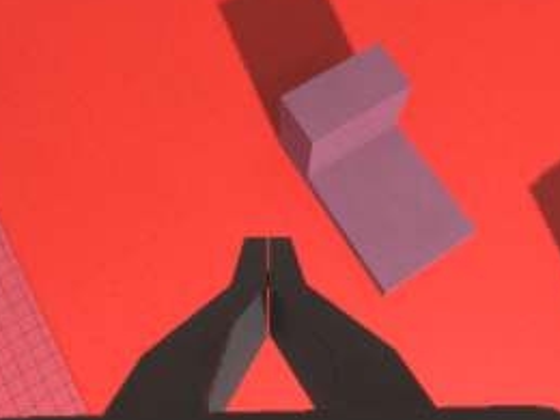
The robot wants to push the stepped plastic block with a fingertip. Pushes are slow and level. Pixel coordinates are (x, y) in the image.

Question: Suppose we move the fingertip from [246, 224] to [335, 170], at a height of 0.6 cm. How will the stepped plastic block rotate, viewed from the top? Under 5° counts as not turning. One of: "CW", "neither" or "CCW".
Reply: neither
